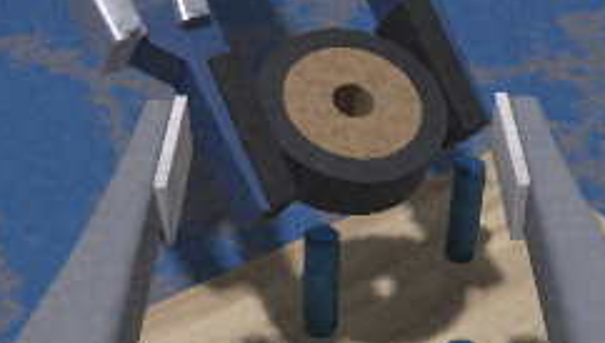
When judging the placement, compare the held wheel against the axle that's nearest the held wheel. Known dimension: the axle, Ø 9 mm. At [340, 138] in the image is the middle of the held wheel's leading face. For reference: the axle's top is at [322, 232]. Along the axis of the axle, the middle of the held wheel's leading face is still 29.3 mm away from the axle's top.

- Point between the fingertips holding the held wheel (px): [372, 174]
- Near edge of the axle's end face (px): [321, 240]
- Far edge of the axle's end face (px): [322, 224]
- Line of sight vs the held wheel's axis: 39°
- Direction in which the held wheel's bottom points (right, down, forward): [-0.20, 0.64, 0.74]
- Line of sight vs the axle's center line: 51°
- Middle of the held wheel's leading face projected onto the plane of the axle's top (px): [337, 237]
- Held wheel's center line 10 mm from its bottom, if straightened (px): [341, 100]
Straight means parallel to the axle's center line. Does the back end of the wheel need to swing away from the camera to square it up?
Yes
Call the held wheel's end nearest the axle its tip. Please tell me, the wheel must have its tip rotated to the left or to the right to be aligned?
To the right.
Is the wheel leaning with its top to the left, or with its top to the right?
Top to the right
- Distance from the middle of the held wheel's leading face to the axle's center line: 4.2 mm
